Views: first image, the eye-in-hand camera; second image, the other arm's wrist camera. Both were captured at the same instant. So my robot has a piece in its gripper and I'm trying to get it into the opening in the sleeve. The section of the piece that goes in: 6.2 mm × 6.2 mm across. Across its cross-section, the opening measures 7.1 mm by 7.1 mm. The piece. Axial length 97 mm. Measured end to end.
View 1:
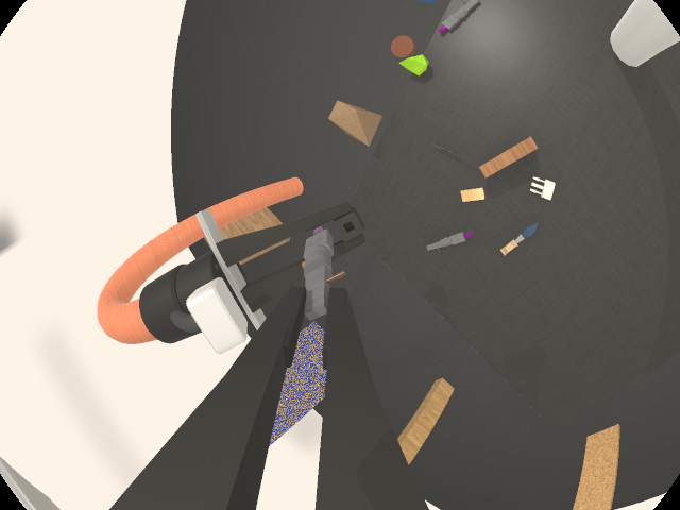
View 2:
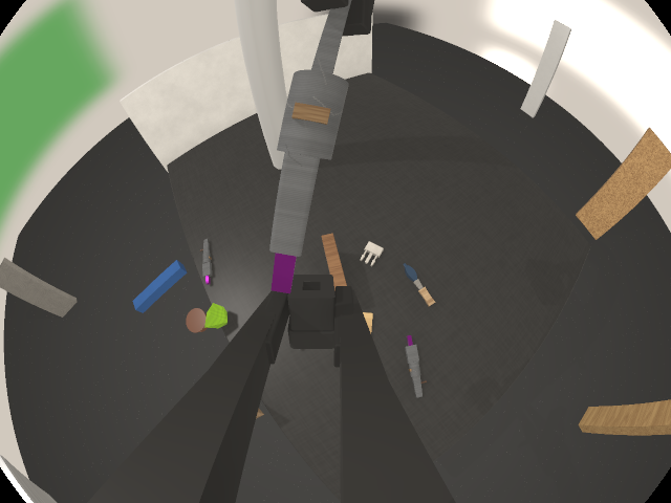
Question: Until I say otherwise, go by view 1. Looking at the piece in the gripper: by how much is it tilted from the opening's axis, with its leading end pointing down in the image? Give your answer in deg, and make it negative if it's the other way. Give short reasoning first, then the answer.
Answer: Leading end at (319, 231)
50 mm back along its center line: (318, 261)
If it were straight, that would be at (308, 247)
The difference has a component of 14.5 px down in the image
At about 1.7 px/mm, that's 14.5 / 1.7 = 8.5 mm
Its tail end leans asin(8.5 / 50) = 10° that way, so its leading end points up in the image
Answer: -10
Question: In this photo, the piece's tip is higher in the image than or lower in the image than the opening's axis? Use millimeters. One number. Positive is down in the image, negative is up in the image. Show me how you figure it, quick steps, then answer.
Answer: Leading end at (319, 231), opening at (349, 226)
Gap along the axis ≈ 12.0 mm
Pushed straight in, it lands at (321, 228)
Its miss has a component of 1.8 px down in the image
Scale that way ≈ 1.24 px/mm
Offset = 1.8 / 1.24 = 1.5 mm
Answer: +1.5
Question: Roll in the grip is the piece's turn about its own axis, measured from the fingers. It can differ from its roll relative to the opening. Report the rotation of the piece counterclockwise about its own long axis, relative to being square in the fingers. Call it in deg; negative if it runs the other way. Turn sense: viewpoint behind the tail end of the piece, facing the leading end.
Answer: +29
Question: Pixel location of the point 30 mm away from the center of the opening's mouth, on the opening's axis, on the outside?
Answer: (348, 234)
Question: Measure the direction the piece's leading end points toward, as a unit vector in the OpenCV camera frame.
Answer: [-0.06, -0.44, 0.90]
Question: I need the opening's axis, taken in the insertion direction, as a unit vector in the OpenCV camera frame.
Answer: [0.04, -0.27, 0.96]
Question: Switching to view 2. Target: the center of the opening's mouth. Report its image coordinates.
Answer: (311, 285)
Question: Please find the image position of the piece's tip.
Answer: (281, 287)
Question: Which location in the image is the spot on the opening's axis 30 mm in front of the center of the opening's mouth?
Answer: (310, 215)
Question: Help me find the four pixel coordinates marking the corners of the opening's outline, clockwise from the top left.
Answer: (303, 281), (320, 281), (320, 290), (302, 290)
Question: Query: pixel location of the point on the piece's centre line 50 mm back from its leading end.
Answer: (310, 125)
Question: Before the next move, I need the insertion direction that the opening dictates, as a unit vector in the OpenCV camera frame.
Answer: [-0.02, 0.91, 0.41]
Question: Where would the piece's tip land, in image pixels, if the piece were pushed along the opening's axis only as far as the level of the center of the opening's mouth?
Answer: (285, 316)
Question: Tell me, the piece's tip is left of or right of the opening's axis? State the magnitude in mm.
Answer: left, 11.0 mm
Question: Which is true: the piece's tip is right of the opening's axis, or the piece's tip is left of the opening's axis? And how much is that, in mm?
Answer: left, 11.0 mm
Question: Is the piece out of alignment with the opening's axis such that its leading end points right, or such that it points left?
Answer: left
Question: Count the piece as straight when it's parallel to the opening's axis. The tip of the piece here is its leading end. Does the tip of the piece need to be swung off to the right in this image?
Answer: Yes.
